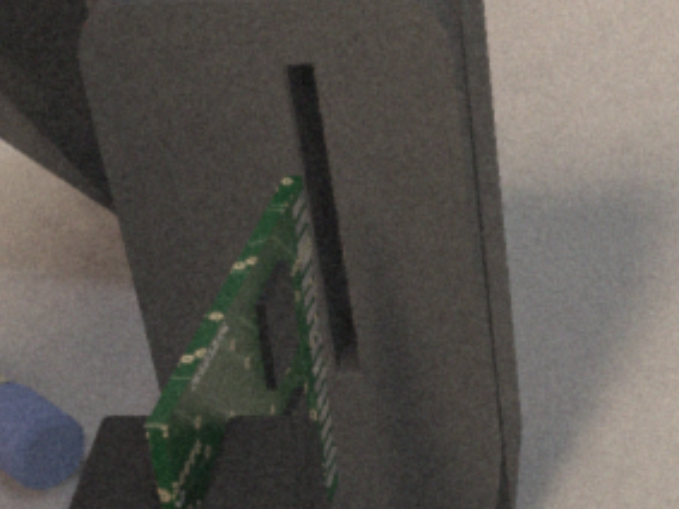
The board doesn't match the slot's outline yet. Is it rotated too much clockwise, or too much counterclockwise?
It's rotated too much clockwise.

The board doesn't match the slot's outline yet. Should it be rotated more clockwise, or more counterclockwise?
It should be rotated more counterclockwise.

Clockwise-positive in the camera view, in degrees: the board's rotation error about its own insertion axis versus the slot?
1.9°

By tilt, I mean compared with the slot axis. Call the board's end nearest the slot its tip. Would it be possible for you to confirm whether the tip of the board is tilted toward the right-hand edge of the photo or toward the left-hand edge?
It is tilted toward the right-hand edge.

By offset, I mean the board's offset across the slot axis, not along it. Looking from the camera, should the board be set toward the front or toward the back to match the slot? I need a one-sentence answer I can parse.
It should be set toward the front.

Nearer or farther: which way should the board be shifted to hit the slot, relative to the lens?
Nearer

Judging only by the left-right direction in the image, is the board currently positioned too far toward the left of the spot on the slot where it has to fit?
No
